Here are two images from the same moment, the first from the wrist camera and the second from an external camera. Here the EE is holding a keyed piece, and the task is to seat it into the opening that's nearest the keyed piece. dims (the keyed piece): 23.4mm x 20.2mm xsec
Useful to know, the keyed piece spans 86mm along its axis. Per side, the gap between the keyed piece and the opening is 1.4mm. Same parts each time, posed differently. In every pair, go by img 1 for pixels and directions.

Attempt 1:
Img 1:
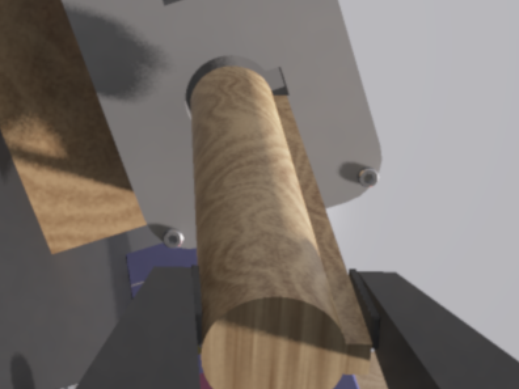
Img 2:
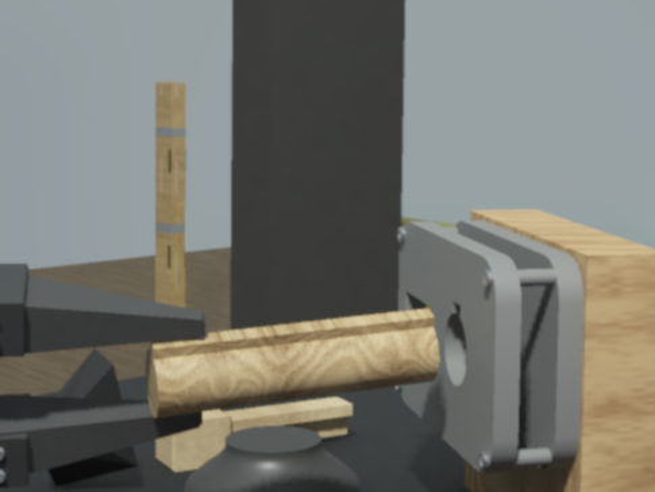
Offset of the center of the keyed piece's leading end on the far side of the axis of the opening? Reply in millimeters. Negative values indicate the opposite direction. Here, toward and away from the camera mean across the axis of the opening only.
-1.4

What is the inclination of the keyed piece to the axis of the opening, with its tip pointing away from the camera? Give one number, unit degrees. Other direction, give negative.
-5
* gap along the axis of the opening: 8.8 mm

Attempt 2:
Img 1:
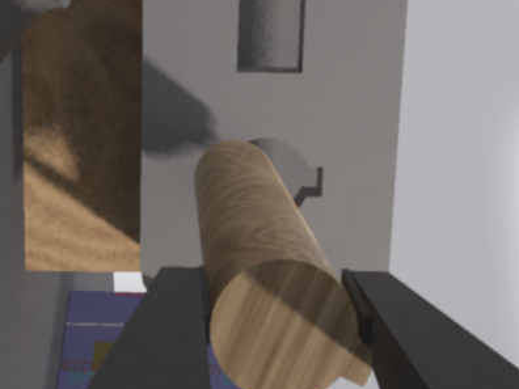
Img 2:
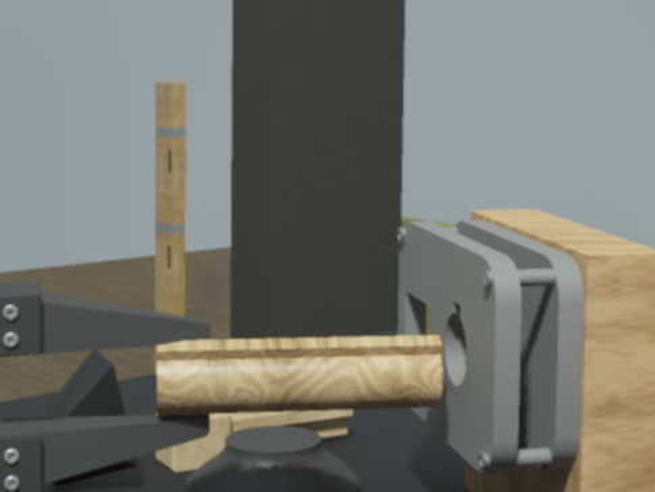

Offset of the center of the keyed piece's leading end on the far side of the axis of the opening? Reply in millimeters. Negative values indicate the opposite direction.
-4.5

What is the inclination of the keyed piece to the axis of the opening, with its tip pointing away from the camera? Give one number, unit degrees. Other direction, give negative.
6
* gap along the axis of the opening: 5.5 mm
